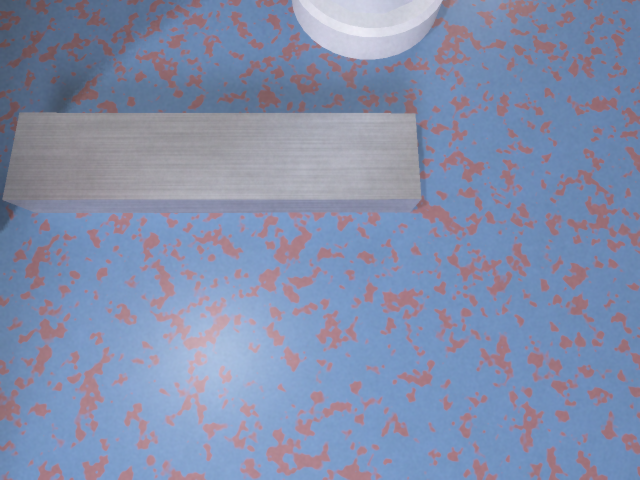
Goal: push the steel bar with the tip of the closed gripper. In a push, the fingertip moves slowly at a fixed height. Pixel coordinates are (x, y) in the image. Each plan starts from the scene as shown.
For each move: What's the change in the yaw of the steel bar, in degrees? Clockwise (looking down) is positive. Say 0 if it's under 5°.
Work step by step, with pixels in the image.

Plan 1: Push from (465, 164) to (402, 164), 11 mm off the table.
Center of mass: (221, 164)
The line of the push goes through the center of mass.
That leaves almost no lever to turn it.
Answer: 0

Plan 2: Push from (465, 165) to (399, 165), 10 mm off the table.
Center of mass: (221, 164)
The line of the push goes through the center of mass.
That leaves almost no lever to turn it.
Answer: 0

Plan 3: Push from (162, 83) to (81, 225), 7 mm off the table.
Center of mass: (221, 164)
Looking along the push, its line passes 52 mm right of the center of mass.
Pushing on the right turns it counterclockwise.
Answer: -32

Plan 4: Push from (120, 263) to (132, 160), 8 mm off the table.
Center of mass: (221, 164)
Looking along the push, its line passes 47 mm left of the center of mass.
Pushing on the left turns it clockwise.
Answer: 20

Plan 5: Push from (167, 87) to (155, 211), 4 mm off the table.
Center of mass: (221, 164)
Looking along the push, its line passes 34 mm right of the center of mass.
Pushing on the right turns it counterclockwise.
Answer: -33

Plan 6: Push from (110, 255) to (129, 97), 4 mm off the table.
Center of mass: (221, 164)
Looking along the push, its line passes 54 mm left of the center of mass.
Pushing on the left turns it clockwise.
Answer: 39
